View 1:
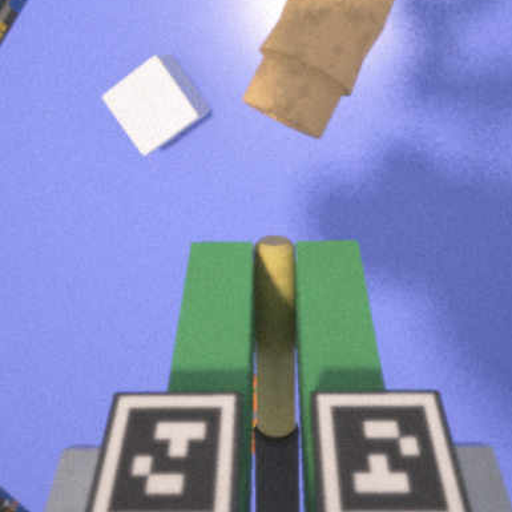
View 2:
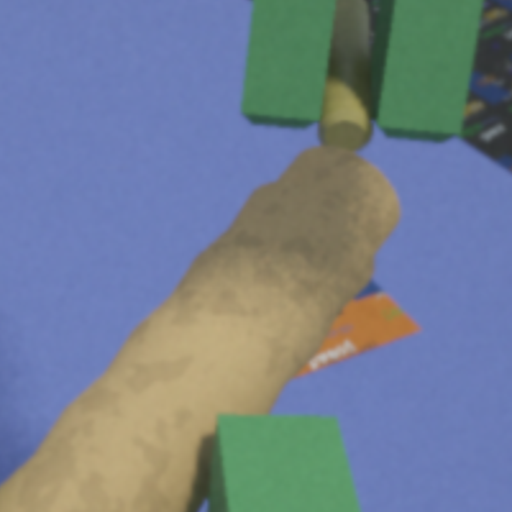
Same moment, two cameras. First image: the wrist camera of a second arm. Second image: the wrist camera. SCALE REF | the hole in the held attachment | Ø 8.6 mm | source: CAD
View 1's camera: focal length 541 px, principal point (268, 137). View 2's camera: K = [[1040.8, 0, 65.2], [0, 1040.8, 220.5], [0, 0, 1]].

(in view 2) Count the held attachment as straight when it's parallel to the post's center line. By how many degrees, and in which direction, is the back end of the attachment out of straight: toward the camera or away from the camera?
7.6°, away from the camera

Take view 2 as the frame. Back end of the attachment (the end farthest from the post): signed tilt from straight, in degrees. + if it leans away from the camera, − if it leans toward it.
7.6°

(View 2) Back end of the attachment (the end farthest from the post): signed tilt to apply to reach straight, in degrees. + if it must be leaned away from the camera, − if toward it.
-7.6°

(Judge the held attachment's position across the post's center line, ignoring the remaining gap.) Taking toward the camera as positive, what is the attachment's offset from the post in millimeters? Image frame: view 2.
8 mm

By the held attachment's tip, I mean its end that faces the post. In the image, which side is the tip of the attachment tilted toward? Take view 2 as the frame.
Right
